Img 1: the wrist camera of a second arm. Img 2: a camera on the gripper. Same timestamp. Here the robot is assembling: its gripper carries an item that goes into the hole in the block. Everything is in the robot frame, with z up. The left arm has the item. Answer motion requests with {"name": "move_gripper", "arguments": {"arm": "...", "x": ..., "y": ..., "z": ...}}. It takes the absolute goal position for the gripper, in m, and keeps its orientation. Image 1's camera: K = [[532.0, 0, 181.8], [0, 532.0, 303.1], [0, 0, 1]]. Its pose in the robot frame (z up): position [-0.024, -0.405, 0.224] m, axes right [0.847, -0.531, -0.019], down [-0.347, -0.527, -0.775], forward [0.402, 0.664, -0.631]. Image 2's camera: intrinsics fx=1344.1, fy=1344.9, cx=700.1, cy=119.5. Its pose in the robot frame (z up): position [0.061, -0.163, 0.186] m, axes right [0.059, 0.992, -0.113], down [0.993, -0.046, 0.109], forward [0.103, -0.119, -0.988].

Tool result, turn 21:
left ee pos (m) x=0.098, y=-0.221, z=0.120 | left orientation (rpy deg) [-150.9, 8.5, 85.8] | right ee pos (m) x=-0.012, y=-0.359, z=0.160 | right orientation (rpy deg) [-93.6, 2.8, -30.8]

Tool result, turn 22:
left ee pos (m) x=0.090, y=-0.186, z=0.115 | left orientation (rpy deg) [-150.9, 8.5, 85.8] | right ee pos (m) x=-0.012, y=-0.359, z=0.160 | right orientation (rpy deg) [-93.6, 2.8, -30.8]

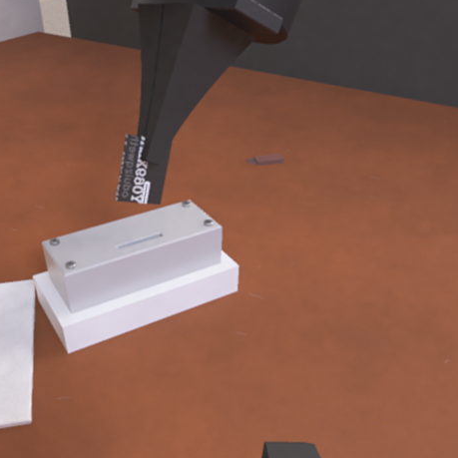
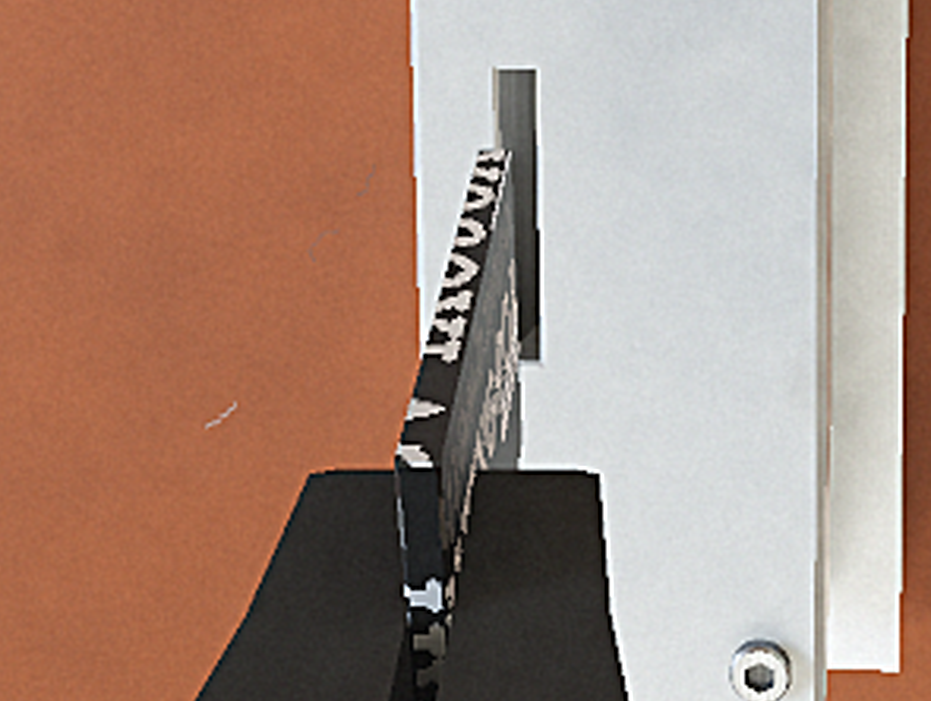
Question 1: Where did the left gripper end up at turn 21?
x=0.098, y=-0.221, z=0.120
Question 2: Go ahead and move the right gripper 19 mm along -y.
{"name": "move_gripper", "arguments": {"arm": "right", "x": -0.012, "y": -0.378, "z": 0.160}}
